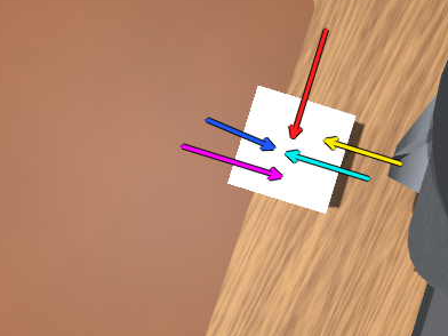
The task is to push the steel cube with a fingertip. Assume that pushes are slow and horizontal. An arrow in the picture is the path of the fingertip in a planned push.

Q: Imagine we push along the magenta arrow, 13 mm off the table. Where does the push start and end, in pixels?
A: From (183, 146) to (279, 176)

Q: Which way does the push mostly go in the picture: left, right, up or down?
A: right

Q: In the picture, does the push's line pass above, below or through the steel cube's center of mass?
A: Below it

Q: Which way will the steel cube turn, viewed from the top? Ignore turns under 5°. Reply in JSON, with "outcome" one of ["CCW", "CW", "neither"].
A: {"outcome": "CCW"}
